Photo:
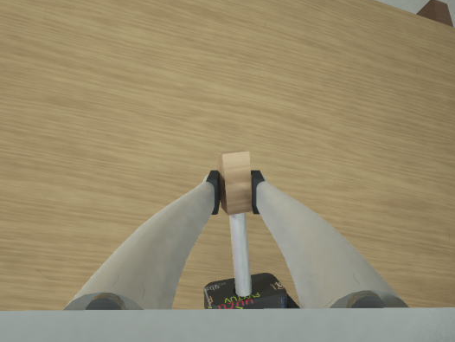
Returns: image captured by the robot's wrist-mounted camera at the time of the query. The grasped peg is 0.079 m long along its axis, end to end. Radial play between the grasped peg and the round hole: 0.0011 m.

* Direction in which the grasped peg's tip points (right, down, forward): [0.08, 0.99, 0.10]
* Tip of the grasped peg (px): (243, 291)
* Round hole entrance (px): (243, 290)
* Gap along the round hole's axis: 1.7 mm
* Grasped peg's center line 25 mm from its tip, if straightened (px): (243, 248)
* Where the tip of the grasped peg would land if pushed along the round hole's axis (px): (243, 294)

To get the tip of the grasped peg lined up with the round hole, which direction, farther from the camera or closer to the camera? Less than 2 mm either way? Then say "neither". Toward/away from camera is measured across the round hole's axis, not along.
Farther

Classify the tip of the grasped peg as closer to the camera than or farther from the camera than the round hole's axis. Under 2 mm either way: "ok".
Closer
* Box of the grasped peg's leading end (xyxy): [235, 287, 252, 296]
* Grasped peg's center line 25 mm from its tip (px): (240, 249)
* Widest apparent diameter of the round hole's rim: 20 px
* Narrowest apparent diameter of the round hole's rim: 11 px

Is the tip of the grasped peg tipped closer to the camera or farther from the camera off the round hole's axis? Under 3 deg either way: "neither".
neither

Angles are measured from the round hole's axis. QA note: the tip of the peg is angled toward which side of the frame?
Right
